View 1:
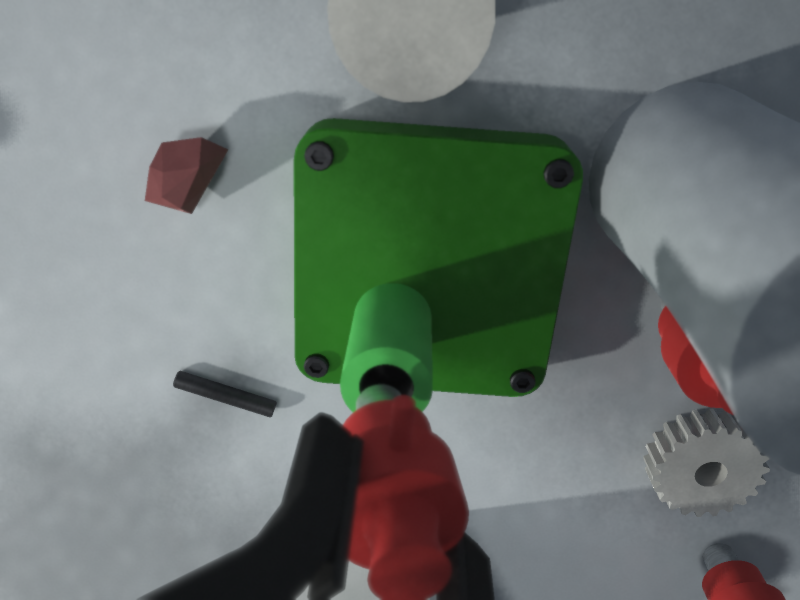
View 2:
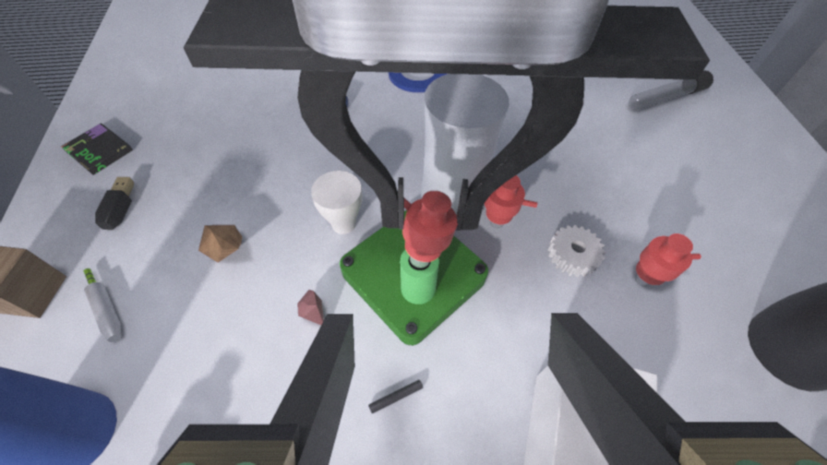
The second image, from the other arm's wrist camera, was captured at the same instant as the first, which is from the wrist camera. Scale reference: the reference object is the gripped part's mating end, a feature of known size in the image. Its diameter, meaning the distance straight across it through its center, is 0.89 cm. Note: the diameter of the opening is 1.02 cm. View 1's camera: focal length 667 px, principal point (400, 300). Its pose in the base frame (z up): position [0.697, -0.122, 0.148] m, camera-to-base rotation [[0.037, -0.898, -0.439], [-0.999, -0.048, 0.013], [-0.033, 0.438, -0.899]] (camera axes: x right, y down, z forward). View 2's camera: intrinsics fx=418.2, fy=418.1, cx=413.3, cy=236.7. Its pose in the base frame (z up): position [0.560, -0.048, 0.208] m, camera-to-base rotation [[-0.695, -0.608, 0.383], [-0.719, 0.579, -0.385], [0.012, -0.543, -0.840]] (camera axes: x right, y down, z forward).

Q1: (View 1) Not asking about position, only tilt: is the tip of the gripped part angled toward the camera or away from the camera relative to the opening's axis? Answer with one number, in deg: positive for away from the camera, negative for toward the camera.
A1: -2
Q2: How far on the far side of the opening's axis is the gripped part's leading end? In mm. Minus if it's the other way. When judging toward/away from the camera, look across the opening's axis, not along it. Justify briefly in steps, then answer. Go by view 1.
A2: View 1: tip at (379, 403), opening at (386, 387)
View 2: tip at (419, 259), opening at (419, 260)
Let g be the gap along the axis, d the offset away from view 1's camera, and s the offset to the right in view 1
s ≈ -1.0 mm
In view 1 it looks 3.0 mm out along the axis: 0.55 g + 0.83 d + 0.01 s = 3.0
In view 2 it looks 0.5 mm out along the axis: 0.5 g - 0.63 d + 0.6 s = 0.5
Solving: g = 3.7 mm, d = 1.2 mm
Answer: 1.2
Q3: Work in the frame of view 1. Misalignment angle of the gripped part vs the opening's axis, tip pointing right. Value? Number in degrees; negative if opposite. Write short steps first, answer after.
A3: Tip at (379, 403)
30 mm back along its center line: (401, 525)
If it were straight, that would be at (366, 520)
The difference has a component of 34.5 px right
At about 6.77 px/mm, that's 34.5 / 6.77 = 5.1 mm
Its back end leans asin(5.1 / 30) = 10° that way, so its tip points left
Answer: -10
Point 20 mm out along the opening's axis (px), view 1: (380, 455)
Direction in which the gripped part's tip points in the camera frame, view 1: [-0.13, -0.47, 0.87]
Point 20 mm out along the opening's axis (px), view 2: (420, 237)
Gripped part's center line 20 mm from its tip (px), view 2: (427, 232)
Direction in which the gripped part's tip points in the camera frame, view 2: [-0.16, 0.61, 0.78]
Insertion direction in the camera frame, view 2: [-0.01, 0.54, 0.84]
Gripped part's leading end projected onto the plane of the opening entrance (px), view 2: (419, 263)
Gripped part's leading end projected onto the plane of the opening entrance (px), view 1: (380, 391)
